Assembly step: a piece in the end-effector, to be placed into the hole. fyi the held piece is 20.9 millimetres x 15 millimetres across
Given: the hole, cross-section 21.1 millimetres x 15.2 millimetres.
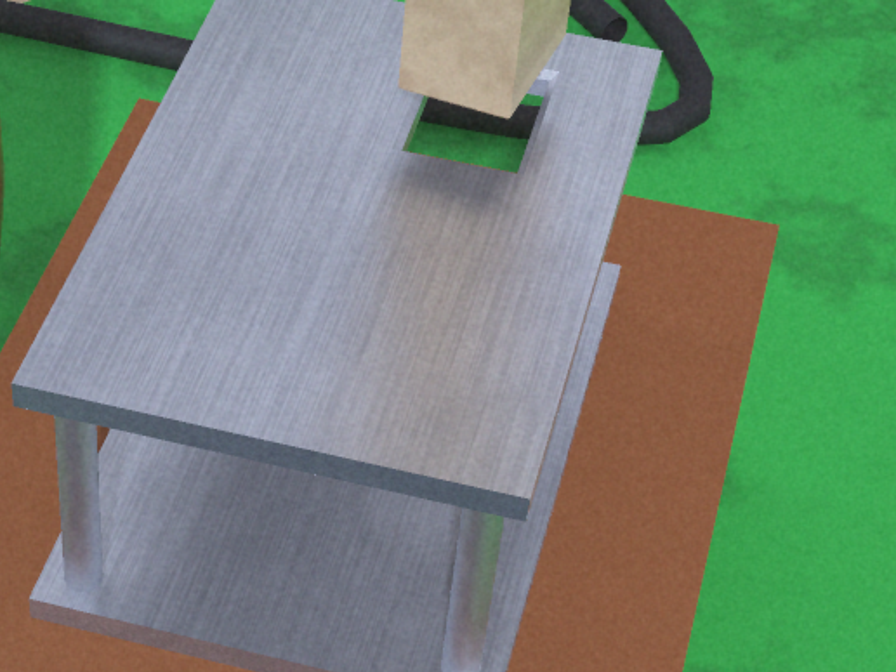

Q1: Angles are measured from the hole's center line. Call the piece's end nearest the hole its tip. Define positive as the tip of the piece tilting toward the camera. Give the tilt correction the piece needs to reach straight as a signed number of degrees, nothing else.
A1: -1.8
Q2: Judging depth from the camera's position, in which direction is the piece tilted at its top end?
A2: Away from the camera's position
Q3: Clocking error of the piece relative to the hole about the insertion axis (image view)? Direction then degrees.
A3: CW 8.7 deg
